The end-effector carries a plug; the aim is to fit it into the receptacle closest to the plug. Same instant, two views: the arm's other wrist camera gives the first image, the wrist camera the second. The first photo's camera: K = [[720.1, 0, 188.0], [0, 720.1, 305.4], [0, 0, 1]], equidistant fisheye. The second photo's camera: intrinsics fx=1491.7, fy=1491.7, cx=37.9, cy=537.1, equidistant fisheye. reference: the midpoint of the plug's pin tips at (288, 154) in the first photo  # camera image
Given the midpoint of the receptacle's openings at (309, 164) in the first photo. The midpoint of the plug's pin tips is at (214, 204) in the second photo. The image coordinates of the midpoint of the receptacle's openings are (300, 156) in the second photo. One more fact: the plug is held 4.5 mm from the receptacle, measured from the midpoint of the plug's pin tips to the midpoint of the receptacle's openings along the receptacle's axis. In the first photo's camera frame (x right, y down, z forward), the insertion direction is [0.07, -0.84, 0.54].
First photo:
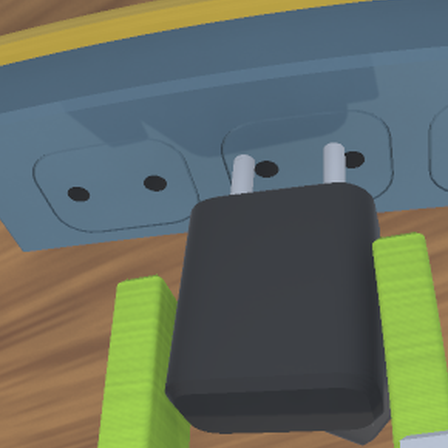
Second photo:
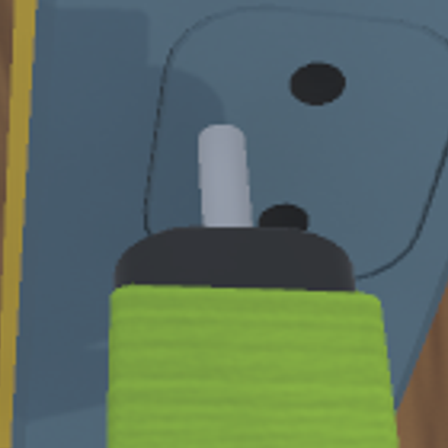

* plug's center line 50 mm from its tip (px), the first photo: (276, 373)
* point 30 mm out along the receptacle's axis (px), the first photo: (314, 276)
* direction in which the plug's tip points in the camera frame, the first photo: [0.12, -0.85, 0.51]
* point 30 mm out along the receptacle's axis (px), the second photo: (324, 393)
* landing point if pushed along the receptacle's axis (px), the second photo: (212, 172)
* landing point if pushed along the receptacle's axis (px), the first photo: (288, 139)

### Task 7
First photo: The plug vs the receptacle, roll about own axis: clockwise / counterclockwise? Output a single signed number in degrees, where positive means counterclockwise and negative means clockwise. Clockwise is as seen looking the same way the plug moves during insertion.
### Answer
4.3

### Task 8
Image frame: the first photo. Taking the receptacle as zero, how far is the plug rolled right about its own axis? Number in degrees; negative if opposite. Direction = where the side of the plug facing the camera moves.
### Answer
-4.3

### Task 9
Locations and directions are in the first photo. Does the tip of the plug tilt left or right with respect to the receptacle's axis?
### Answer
right

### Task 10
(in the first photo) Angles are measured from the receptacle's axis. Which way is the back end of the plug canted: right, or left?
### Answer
It's canted left.

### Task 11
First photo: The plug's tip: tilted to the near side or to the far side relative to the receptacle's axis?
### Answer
near side

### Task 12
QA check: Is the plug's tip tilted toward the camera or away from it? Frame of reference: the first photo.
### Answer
The tip is tilted 1.6° toward the camera.

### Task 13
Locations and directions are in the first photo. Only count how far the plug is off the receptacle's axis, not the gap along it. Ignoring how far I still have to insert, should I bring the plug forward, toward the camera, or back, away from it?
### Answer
I should bring it back.

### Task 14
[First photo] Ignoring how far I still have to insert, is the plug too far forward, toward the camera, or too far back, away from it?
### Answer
It's too far forward.

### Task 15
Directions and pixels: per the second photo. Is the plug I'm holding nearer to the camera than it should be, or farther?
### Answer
It's farther than it should be.
